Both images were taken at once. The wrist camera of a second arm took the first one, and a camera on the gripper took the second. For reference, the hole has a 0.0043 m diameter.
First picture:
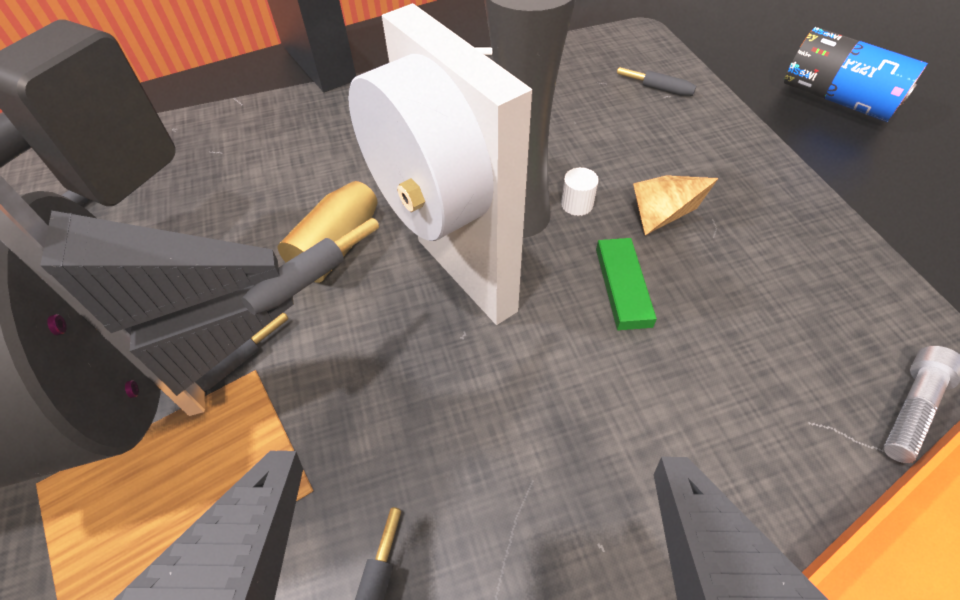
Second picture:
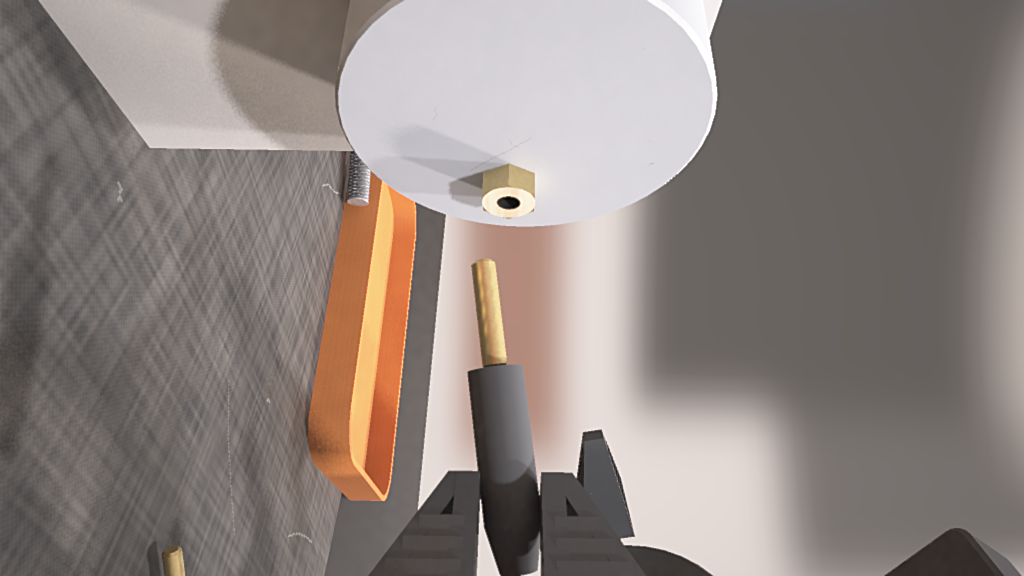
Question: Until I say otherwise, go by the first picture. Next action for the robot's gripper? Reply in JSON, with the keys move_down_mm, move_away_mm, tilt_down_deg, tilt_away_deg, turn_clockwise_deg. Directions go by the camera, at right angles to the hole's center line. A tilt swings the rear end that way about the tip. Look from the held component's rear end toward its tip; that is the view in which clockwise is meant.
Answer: {"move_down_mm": -2.6, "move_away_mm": -3.2, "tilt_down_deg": -5, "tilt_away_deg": 16, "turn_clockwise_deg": 0}
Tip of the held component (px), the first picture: [375, 222]
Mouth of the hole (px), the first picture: [405, 198]
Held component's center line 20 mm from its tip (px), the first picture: [328, 253]
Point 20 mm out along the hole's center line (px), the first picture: [351, 225]
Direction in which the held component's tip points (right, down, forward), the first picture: [0.62, -0.55, 0.55]
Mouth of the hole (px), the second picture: [508, 202]
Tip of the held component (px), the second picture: [482, 260]
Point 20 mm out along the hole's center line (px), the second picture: [506, 306]
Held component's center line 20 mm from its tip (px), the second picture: [496, 381]
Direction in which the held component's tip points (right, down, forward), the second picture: [-0.12, -0.97, 0.21]
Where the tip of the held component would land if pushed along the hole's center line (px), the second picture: [485, 201]
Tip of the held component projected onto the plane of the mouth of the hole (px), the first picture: [406, 206]

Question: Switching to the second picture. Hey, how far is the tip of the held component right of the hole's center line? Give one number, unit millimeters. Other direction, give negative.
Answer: -4.1
